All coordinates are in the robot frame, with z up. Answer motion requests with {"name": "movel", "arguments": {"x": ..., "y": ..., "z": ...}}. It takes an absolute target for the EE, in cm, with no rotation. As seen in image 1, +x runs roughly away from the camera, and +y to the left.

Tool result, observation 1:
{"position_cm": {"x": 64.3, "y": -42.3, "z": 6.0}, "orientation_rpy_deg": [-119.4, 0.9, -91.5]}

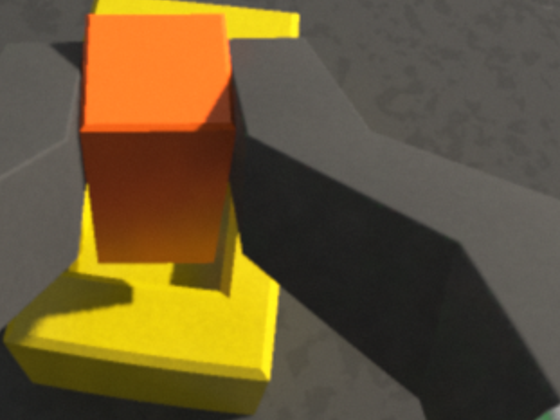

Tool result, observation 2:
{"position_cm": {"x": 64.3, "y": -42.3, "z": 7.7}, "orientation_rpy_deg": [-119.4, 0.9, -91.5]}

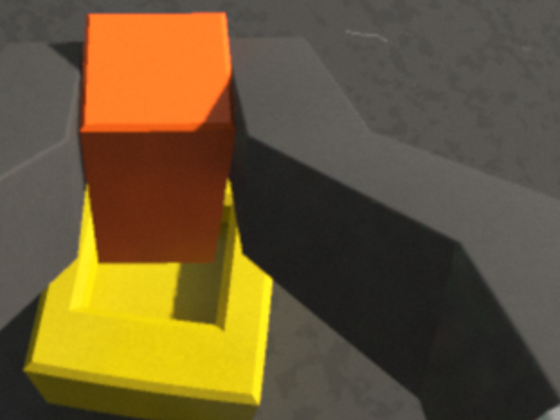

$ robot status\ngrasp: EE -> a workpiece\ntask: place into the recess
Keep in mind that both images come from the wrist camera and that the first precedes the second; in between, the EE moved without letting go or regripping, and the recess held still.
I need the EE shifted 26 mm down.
{"name": "movel", "arguments": {"x": 64.3, "y": -42.3, "z": 5.1}}

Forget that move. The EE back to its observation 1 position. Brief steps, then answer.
Now at {"x": 64.3, "y": -42.3, "z": 7.7}
Move by {"x": 0.0, "y": 0.0, "z": -1.7}
x: 64.3 + 0.0 = 64.3
y: -42.3 + 0.0 = -42.3
z: 7.7 - 1.7 = 6.0
Final answer: {"name": "movel", "arguments": {"x": 64.3, "y": -42.3, "z": 6.0}}
